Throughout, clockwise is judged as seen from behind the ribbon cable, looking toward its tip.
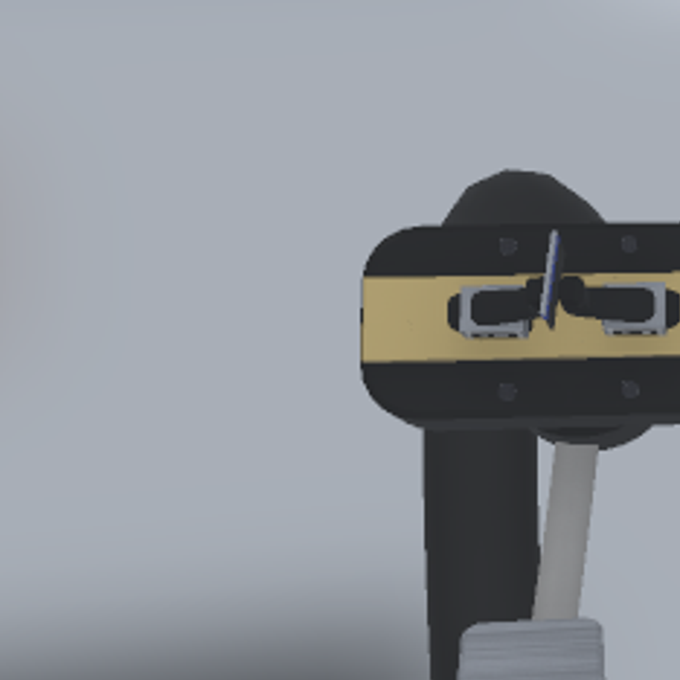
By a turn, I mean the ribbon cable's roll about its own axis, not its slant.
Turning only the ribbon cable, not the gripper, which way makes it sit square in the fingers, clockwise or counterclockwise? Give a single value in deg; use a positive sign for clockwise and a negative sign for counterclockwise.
8

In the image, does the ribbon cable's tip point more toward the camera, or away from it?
Toward
